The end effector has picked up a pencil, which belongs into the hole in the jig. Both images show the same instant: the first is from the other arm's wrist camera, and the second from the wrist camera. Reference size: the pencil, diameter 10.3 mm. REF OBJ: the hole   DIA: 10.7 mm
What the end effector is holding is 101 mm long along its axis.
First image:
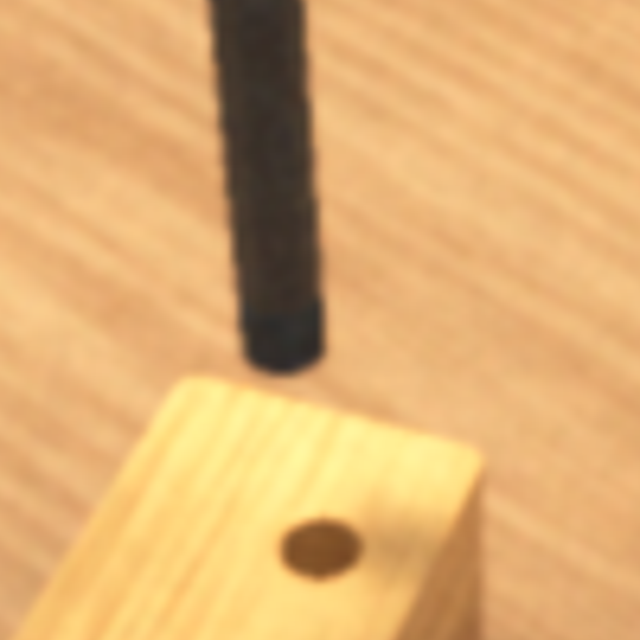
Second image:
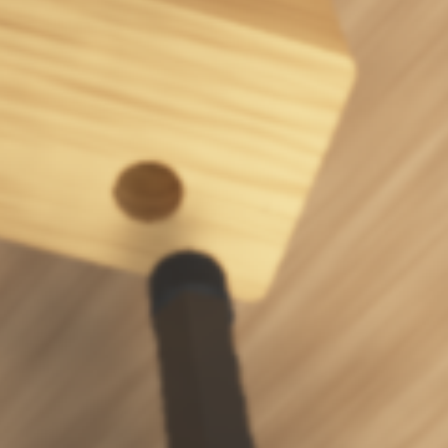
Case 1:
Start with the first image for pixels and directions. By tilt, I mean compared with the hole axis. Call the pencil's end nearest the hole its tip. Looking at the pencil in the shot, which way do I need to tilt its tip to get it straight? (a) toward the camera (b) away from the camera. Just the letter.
b
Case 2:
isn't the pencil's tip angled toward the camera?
yes
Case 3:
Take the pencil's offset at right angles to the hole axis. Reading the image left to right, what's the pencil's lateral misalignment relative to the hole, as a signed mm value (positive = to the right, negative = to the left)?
-2 mm
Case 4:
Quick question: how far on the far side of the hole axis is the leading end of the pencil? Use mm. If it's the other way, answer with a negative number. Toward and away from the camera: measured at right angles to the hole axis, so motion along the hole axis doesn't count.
6
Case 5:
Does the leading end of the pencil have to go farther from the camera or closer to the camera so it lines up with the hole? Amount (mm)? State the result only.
6 mm closer
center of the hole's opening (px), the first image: (321, 548)
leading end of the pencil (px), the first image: (284, 354)
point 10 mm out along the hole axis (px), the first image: (316, 494)
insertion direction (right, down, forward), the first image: [-0.04, 0.71, 0.71]
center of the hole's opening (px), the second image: (148, 192)
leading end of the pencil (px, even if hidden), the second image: (187, 279)
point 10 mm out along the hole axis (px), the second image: (148, 226)
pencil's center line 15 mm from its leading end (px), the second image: (197, 347)
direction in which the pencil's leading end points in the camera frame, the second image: [-0.06, -0.52, 0.85]
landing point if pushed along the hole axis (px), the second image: (182, 172)
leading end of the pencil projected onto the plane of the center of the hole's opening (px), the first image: (299, 517)
